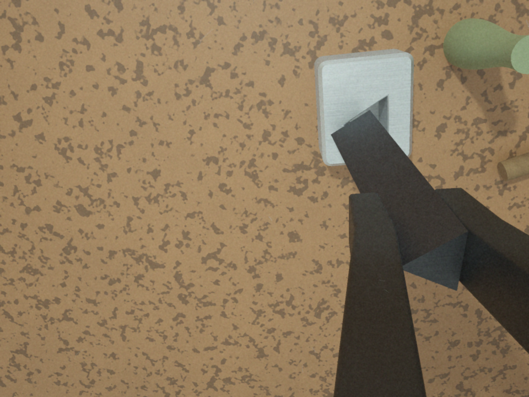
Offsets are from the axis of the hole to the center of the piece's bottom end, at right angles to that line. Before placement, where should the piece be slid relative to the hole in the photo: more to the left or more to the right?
It should be slid more to the right.

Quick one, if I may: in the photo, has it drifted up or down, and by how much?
Down, 3.0 mm

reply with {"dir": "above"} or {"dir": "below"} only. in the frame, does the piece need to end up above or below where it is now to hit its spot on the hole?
{"dir": "above"}

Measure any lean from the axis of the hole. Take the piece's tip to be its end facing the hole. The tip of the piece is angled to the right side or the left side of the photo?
It is angled to the left side.

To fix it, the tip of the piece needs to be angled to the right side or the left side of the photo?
It needs to be angled to the right side.

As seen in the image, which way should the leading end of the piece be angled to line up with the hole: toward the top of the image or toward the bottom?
bottom

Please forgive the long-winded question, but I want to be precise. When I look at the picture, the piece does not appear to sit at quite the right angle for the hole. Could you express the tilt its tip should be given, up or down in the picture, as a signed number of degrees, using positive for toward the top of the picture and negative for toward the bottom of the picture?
-7°

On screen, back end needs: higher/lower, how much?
Higher, 7°
